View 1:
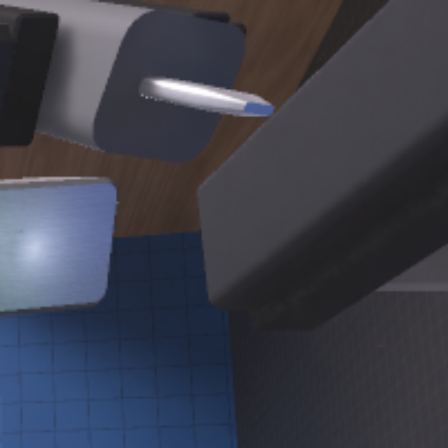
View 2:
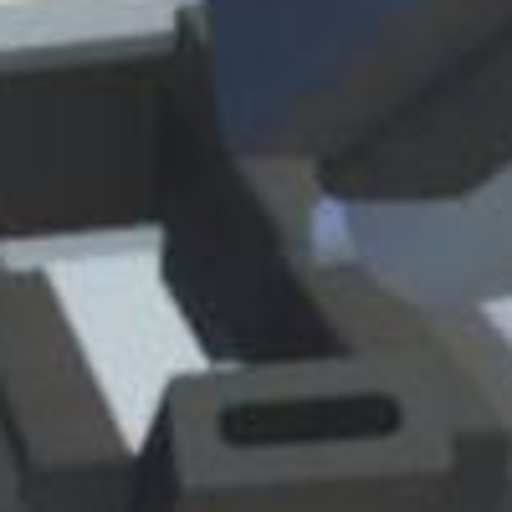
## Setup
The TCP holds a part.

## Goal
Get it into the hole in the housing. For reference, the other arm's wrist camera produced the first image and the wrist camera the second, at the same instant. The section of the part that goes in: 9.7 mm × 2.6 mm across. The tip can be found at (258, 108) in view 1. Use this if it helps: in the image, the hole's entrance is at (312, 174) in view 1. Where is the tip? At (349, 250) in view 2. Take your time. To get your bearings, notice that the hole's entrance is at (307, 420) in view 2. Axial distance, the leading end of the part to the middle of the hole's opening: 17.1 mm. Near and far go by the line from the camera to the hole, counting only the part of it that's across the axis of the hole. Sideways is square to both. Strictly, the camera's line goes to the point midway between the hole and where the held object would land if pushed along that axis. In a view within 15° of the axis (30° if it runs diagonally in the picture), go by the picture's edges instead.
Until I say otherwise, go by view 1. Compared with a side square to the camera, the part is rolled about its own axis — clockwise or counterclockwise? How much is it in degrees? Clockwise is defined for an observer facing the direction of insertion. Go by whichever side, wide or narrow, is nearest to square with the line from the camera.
Clockwise, 2 deg
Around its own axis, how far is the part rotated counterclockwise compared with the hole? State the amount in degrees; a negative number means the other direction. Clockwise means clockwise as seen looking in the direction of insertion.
10
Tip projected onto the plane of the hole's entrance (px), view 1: (331, 153)
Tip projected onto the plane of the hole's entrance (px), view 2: (281, 386)
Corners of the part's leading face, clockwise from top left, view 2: (306, 246), (387, 233), (393, 254), (312, 266)
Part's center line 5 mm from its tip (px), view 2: (401, 212)
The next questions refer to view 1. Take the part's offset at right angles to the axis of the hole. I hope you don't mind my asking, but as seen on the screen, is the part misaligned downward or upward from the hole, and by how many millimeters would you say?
Upward, 2.6 mm
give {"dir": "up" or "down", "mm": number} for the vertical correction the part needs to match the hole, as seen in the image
{"dir": "down", "mm": 2.6}
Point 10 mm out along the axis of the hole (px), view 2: (348, 345)
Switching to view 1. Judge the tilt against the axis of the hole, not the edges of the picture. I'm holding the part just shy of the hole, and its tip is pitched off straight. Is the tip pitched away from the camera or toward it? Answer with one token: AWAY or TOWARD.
AWAY
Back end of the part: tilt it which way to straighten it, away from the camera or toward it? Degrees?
Away from the camera, 12°
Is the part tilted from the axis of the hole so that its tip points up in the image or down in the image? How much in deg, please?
Up, 12 deg
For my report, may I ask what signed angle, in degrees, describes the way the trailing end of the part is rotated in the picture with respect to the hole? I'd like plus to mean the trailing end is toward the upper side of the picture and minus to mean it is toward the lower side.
-12°
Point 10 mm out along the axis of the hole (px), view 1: (269, 146)
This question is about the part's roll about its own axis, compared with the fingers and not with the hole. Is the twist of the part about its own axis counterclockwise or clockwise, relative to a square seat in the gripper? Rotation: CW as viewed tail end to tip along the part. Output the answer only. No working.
Counterclockwise
